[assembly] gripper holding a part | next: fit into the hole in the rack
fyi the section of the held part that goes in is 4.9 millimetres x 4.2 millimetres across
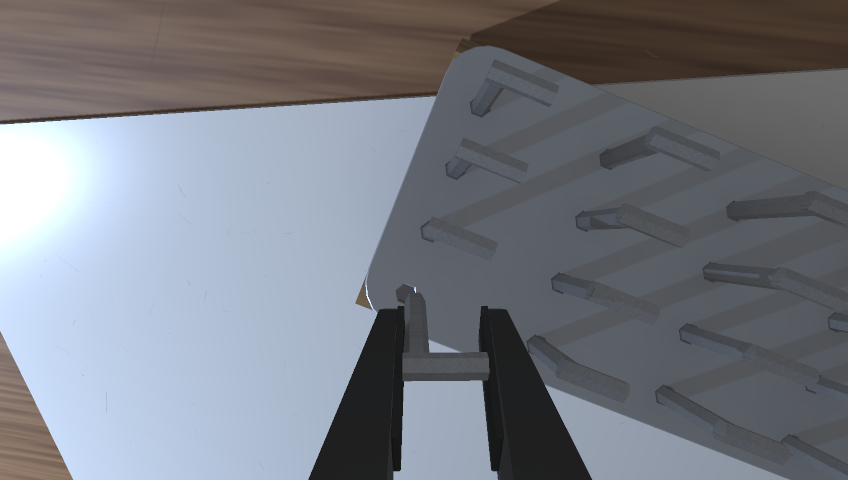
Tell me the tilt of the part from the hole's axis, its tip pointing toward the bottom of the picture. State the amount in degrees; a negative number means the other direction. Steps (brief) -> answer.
Tip at [415, 300]
30 mm back along its center line: [416, 353]
If it were straight, that would be at [419, 319]
The difference has a component of 35.3 px toward the bottom of the picture
At about 5.44 px/mm, that's 35.3 / 5.44 = 6.5 mm
Its rear end leans asin(6.5 / 30) = 13° that way, so its tip points toward the top of the picture
=> -13
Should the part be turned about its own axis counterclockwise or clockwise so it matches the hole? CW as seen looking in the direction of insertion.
clockwise
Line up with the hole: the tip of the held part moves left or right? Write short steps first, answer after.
Tip at [415, 300], hole at [406, 294]
Gap along the axis ≈ 15.4 mm
Pushed straight in, it lands at [413, 294]
Its miss has a component of 7.2 px right
Scale that way ≈ 3.81 px/mm
Offset = 7.2 / 3.81 = 1.9 mm
=> left
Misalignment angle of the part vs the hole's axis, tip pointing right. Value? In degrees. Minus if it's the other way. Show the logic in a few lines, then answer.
Tip at [415, 300]
30 mm back along its center line: [416, 353]
If it were straight, that would be at [419, 319]
The difference has a component of 3.5 px left
At about 5.44 px/mm, that's 3.5 / 5.44 = 0.6 mm
Its rear end leans asin(0.6 / 30) = 1° that way, so its tip points right
=> 1
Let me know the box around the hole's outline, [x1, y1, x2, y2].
[396, 284, 415, 304]
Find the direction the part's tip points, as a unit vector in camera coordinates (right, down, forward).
[-0.02, -0.21, 0.98]
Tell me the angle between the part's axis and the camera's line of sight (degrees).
19°
